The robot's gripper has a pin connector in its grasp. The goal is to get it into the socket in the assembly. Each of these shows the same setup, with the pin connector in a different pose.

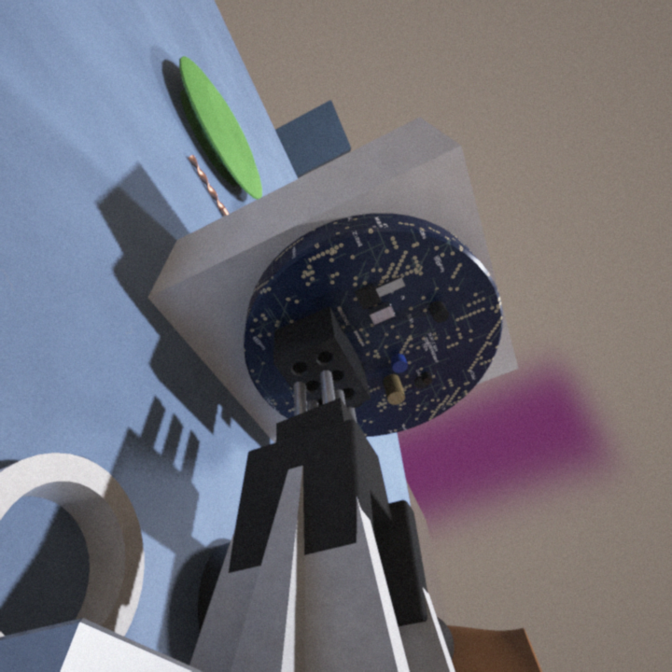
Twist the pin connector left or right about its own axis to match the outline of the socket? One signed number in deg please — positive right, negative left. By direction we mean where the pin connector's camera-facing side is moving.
0

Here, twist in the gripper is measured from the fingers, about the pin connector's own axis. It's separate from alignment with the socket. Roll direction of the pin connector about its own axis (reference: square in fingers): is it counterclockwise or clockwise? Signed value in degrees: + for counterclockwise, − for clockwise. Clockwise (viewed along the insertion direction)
0

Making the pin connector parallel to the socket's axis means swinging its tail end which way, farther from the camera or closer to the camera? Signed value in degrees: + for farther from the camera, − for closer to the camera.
0
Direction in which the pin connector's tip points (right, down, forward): [-0.10, -0.58, 0.81]
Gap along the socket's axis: 6.9 mm

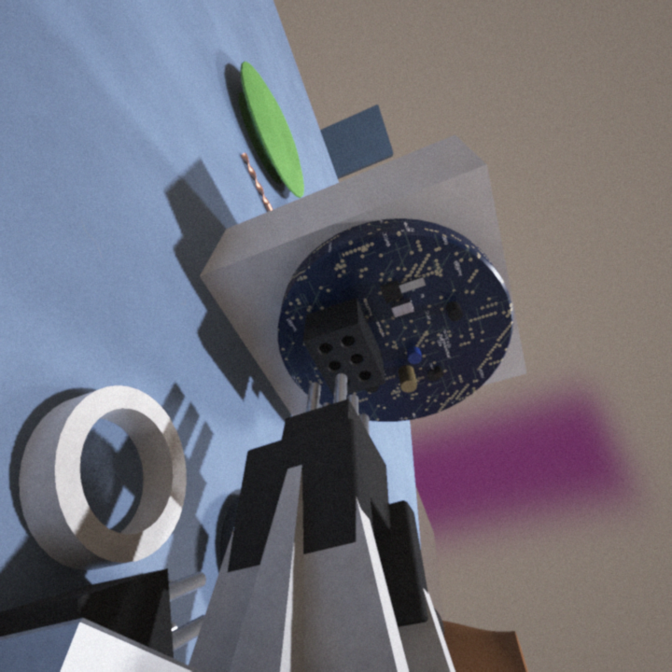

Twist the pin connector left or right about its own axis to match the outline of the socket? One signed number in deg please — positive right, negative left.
+2

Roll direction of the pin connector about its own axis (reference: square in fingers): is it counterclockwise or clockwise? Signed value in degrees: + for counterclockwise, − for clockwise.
0

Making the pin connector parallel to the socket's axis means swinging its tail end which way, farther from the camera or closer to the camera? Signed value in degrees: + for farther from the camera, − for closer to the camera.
+3
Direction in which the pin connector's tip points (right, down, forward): [0.04, -0.54, 0.84]
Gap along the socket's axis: 22.9 mm

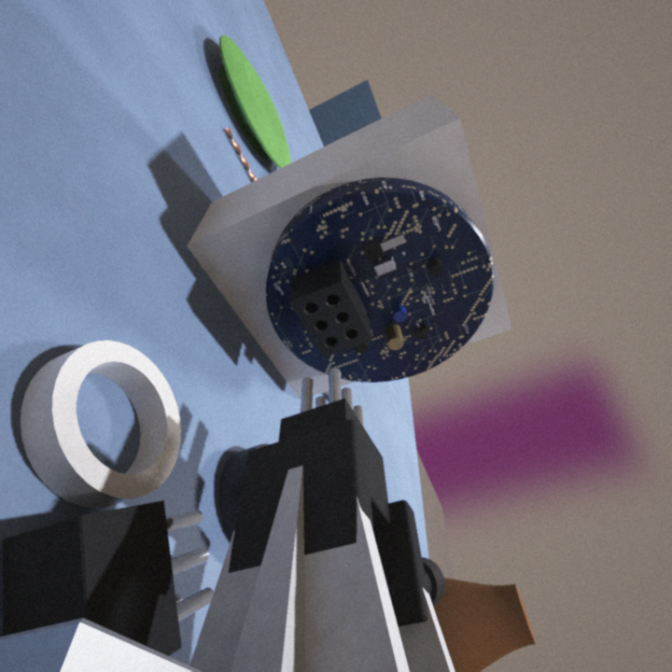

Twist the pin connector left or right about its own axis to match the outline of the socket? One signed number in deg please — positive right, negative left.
0

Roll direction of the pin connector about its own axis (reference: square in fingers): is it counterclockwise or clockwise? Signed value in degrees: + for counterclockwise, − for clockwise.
0

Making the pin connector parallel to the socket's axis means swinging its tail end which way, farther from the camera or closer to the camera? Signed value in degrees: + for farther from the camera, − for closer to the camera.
0
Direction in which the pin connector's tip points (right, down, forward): [-0.02, -0.62, 0.79]
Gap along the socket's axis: 35.0 mm

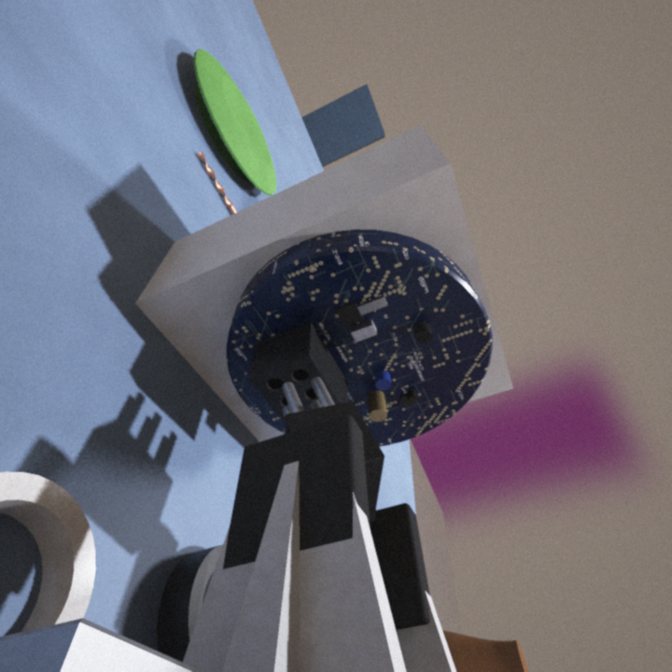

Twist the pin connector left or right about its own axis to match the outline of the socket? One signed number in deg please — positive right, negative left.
-29

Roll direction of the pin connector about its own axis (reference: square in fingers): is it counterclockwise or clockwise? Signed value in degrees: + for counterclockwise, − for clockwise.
-28

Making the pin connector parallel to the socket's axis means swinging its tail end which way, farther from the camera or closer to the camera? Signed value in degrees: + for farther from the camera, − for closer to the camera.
+7
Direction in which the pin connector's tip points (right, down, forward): [-0.34, -0.51, 0.79]
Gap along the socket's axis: 5.1 mm

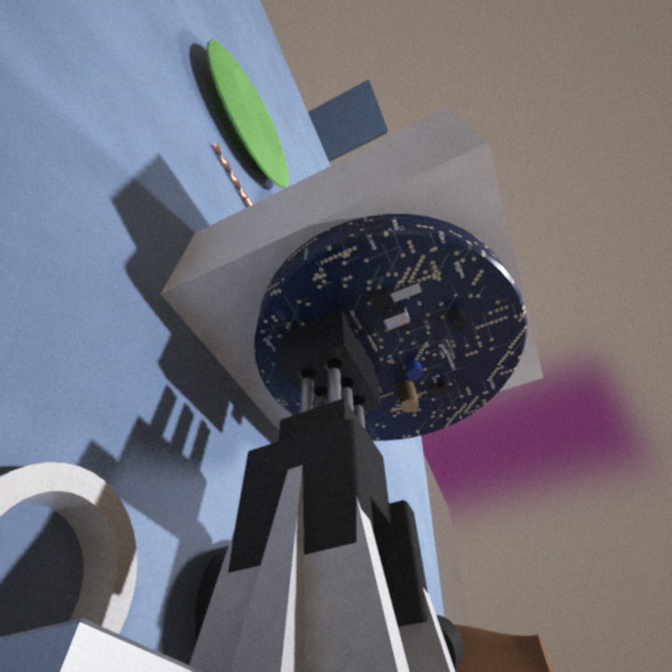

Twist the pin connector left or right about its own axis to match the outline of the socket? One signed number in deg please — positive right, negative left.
0

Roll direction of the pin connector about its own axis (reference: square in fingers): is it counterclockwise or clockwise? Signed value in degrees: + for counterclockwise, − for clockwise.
+1

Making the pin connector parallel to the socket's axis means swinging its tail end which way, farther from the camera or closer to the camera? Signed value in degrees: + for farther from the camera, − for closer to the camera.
0
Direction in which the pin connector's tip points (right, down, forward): [-0.02, -0.62, 0.79]
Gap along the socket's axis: 2.8 mm

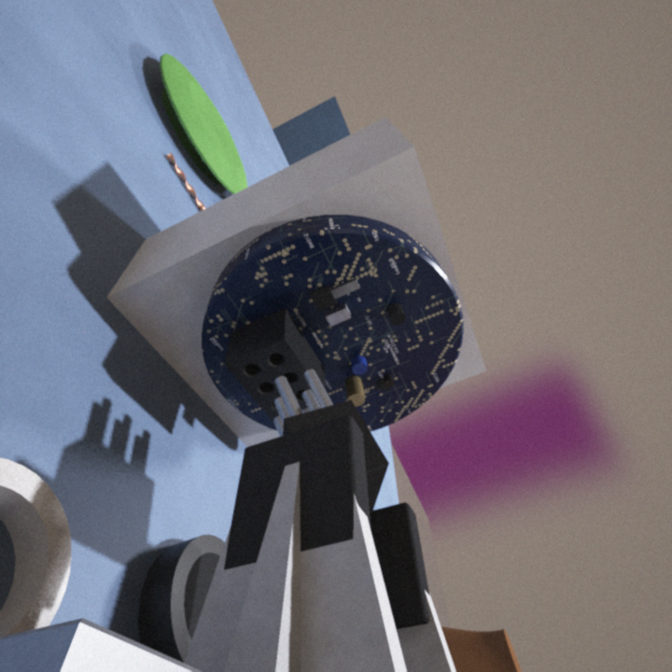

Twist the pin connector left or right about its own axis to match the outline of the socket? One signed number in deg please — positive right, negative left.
-30

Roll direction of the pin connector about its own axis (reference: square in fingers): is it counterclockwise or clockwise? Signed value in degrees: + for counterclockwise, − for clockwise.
-28

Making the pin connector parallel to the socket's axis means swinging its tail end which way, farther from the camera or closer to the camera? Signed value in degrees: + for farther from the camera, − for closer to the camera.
-5
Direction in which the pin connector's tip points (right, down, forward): [-0.41, -0.63, 0.66]
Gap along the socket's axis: 9.4 mm

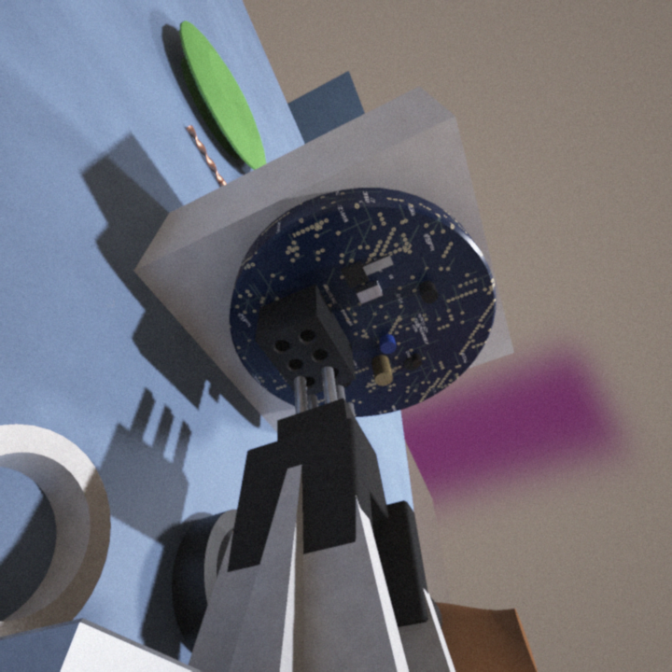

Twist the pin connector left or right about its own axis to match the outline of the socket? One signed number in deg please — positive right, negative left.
-3

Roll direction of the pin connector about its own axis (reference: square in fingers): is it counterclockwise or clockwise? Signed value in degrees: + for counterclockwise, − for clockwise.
-3

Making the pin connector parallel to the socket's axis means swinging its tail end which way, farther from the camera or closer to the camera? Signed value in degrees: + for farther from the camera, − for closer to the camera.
-1
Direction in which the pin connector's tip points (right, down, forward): [-0.10, -0.64, 0.76]
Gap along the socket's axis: 9.6 mm

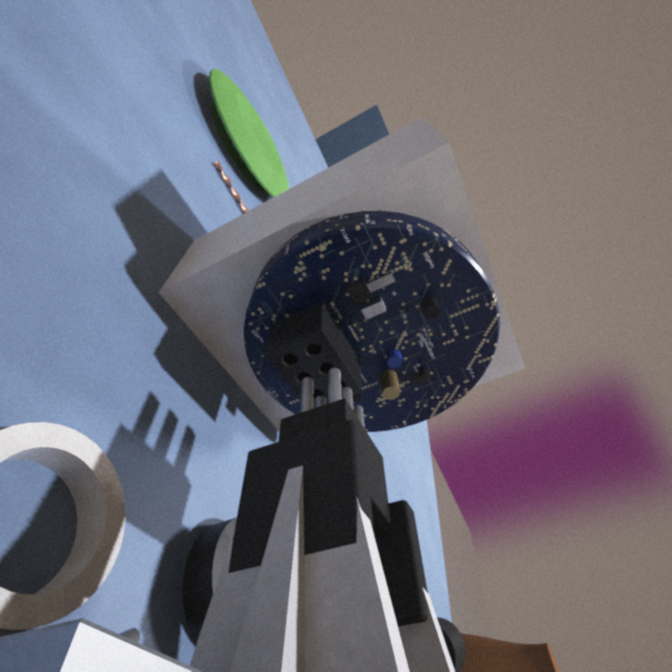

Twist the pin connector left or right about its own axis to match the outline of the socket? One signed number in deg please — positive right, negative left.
-3

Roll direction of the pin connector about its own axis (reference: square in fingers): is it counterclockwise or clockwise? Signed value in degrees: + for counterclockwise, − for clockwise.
0

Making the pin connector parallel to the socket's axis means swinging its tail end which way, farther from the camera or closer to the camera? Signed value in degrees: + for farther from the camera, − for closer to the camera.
-3
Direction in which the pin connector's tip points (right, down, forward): [-0.02, -0.62, 0.79]
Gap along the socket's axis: 11.8 mm
